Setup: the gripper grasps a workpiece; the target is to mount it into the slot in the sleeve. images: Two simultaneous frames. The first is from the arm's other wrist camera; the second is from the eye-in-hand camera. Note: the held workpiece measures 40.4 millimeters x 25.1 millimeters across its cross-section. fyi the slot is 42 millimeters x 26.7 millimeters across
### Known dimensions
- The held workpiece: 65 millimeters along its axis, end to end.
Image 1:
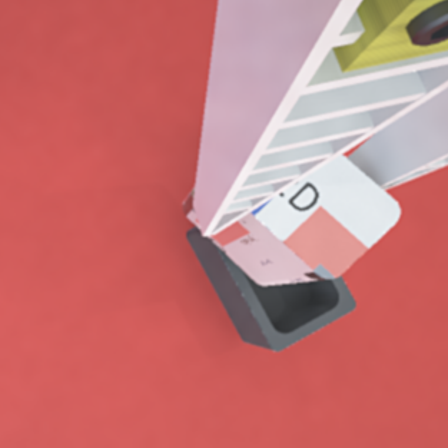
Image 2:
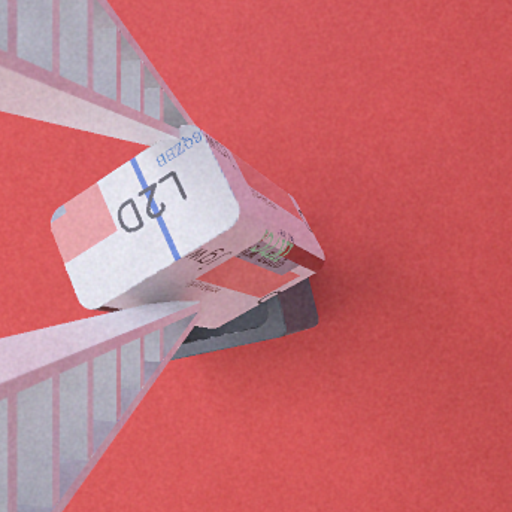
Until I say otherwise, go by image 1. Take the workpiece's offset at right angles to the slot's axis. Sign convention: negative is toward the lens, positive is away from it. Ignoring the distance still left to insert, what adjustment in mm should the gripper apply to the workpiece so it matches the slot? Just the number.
13.0
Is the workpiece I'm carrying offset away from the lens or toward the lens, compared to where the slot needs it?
It's offset toward the lens.
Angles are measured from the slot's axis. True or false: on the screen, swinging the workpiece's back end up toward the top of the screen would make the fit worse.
True
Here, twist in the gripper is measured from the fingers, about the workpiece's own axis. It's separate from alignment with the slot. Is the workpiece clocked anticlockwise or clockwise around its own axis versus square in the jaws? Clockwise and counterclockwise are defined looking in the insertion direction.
Anticlockwise
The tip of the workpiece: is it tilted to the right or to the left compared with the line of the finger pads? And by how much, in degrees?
11 degrees right
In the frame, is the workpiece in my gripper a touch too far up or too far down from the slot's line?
up
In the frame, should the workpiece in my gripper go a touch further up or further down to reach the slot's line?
down
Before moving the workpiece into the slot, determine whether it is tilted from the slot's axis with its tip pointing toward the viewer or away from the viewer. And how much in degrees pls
11 degrees away
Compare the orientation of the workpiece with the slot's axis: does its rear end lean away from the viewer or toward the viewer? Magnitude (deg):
11 degrees toward
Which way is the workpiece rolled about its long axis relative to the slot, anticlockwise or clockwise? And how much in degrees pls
16 degrees anticlockwise
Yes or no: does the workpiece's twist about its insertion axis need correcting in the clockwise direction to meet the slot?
Yes
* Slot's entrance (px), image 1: (282, 267)
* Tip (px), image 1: (246, 222)
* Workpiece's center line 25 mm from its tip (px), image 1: (263, 212)
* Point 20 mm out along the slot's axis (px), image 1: (312, 267)
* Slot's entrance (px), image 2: (199, 295)
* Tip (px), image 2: (248, 261)
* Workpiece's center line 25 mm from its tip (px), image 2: (213, 247)
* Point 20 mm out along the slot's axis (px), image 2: (164, 300)
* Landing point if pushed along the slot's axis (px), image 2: (254, 260)
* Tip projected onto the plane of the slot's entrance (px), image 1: (241, 223)
